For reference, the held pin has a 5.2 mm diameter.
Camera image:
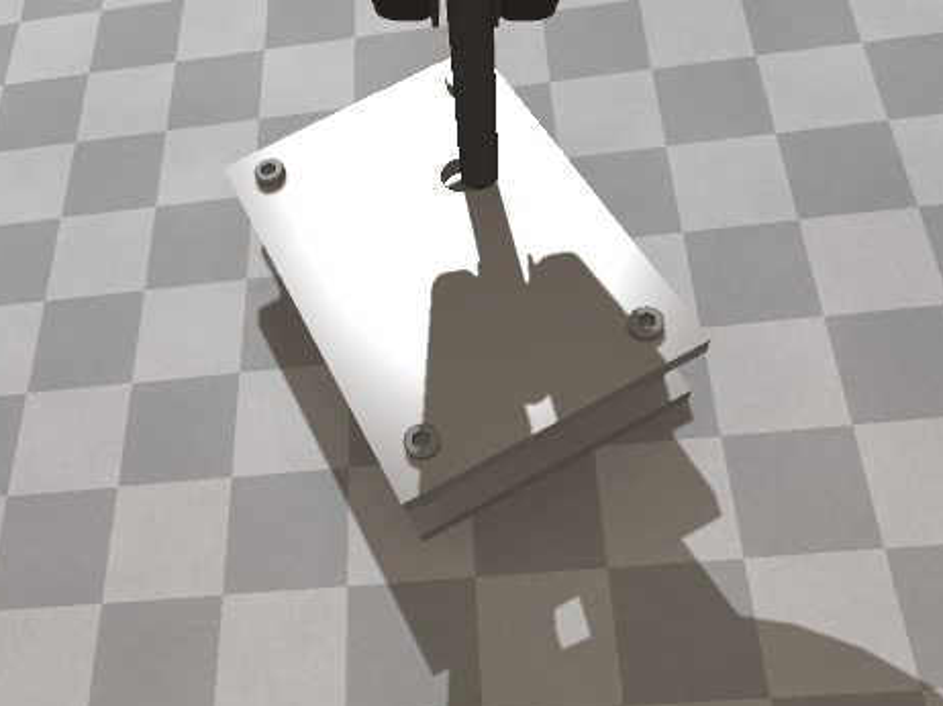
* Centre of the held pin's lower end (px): (479, 180)
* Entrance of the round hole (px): (462, 174)
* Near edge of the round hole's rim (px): (464, 191)
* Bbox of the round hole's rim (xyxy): [440, 156, 485, 192]
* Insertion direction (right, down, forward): [0.11, 0.35, 0.93]
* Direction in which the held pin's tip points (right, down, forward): [0.07, 0.57, 0.82]
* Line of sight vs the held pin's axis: 58°
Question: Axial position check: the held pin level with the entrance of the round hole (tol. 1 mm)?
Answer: Yes
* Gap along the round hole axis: 0.6 mm
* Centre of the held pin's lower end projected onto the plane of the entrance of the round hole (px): (480, 183)
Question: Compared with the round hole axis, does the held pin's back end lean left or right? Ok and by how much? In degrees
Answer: 3° right
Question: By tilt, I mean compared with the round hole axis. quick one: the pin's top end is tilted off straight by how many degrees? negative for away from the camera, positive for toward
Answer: -14°
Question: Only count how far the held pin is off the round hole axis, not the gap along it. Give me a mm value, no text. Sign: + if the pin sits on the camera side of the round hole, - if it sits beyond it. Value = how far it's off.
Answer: 2.1
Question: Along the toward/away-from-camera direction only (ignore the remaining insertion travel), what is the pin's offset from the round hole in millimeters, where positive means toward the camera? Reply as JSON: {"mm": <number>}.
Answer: {"mm": 2.1}
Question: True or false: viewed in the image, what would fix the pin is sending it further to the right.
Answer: False
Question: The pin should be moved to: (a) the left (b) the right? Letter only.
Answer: a
